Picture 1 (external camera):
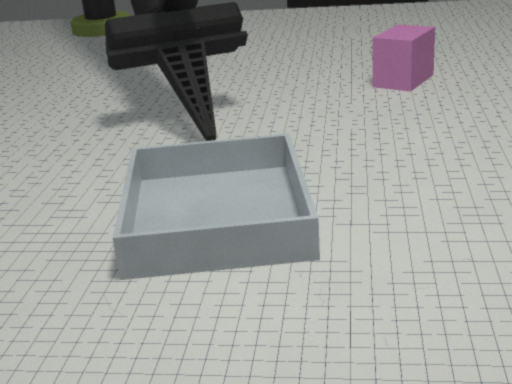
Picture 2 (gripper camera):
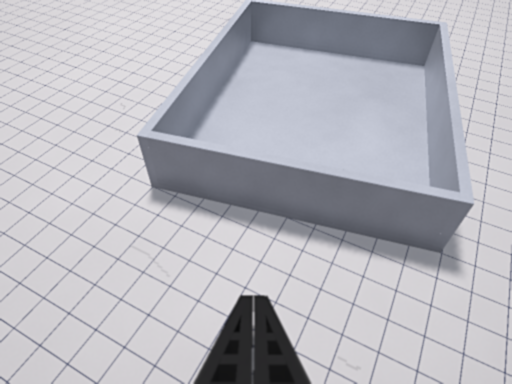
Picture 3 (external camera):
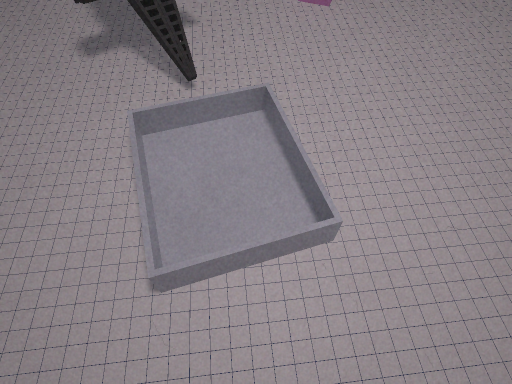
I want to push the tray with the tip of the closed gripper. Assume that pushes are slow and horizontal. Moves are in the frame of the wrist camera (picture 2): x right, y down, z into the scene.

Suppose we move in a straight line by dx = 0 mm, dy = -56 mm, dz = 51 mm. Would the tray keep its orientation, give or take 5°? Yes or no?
No
